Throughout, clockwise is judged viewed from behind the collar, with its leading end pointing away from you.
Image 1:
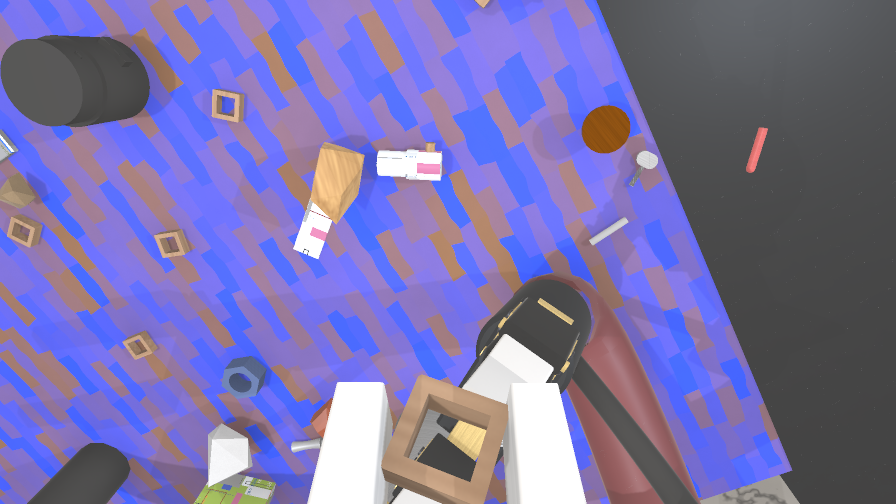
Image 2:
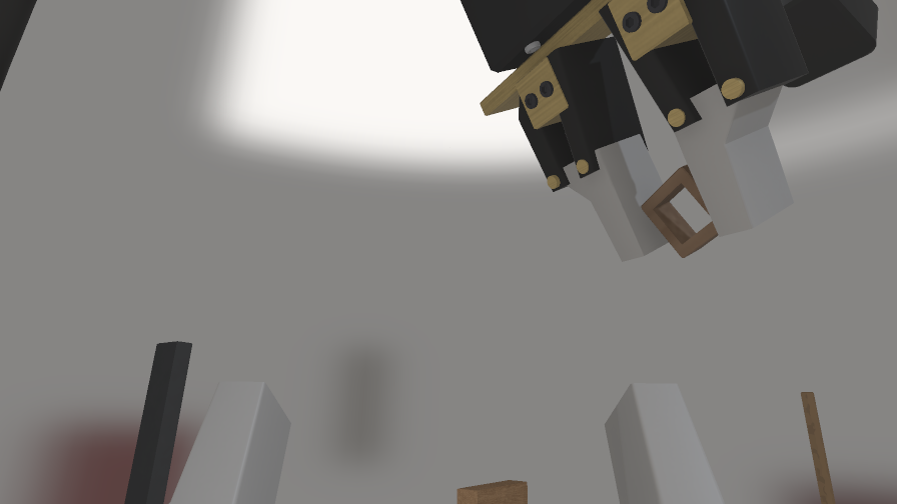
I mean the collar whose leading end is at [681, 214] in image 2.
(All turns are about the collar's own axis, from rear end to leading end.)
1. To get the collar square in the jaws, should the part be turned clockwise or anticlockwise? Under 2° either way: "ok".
Anticlockwise

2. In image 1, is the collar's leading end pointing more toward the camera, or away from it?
Away

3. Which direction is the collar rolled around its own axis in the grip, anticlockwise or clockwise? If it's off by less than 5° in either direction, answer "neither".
Clockwise
